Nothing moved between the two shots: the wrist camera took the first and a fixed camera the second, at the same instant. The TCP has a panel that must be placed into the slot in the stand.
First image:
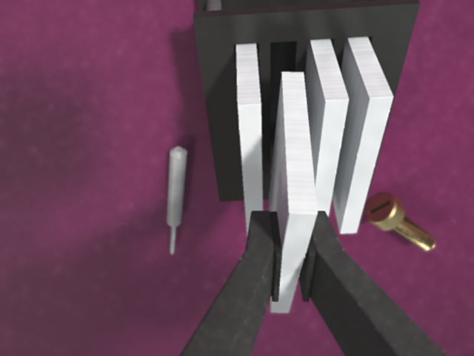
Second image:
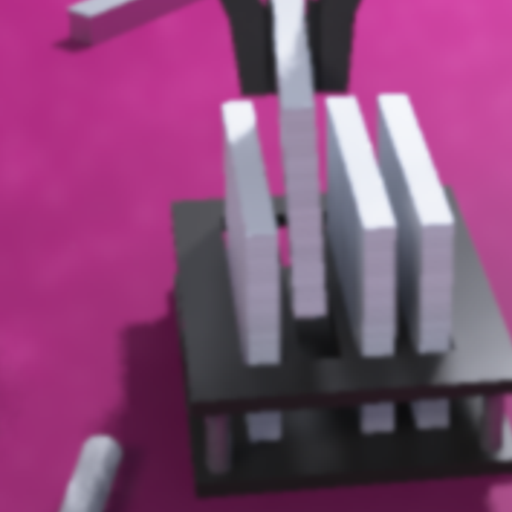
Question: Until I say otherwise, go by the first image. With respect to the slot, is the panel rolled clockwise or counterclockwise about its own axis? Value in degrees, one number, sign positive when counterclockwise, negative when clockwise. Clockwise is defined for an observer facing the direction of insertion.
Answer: -3
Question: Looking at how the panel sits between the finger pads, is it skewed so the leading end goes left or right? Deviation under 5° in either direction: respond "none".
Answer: none
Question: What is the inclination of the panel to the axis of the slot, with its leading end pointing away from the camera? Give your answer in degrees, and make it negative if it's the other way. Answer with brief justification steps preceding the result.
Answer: Leading end at [283, 144]
50 mm back along its center line: [289, 273]
If it were straight, that would be at [298, 266]
The difference has a component of 6.4 px away from the camera
At about 1.75 px/mm, that's 6.4 / 1.75 = 3.7 mm
Its tail end leans asin(3.7 / 50) = 4° that way, so its leading end points toward the camera
Answer: -4
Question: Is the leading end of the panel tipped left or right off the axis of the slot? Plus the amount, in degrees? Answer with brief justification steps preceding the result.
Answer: Leading end at [283, 144]
50 mm back along its center line: [289, 273]
If it were straight, that would be at [298, 266]
The difference has a component of 10.5 px left
At about 3.51 px/mm, that's 10.5 / 3.51 = 3.0 mm
Its tail end leans asin(3.0 / 50) = 3° that way, so its leading end points right
Answer: Right, 3°
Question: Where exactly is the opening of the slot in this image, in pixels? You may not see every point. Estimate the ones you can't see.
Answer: [281, 122]
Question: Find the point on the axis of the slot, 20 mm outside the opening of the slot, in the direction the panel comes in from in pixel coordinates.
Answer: [286, 159]
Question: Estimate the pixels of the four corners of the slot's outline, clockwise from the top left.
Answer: [270, 42], [297, 40], [289, 180], [270, 181]
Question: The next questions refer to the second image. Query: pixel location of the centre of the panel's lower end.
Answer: [302, 232]
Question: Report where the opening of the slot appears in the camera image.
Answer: [305, 281]
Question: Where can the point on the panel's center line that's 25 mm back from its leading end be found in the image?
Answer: [296, 135]
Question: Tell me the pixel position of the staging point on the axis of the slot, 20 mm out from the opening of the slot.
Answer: [304, 202]
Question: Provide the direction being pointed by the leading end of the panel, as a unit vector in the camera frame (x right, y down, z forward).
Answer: [0.01, 0.86, 0.52]
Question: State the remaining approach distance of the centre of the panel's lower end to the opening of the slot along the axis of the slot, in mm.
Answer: 12.4 mm
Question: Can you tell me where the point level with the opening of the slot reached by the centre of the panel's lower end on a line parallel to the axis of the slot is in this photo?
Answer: [303, 281]
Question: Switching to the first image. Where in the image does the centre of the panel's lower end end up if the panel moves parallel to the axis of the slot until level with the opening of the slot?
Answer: [280, 122]
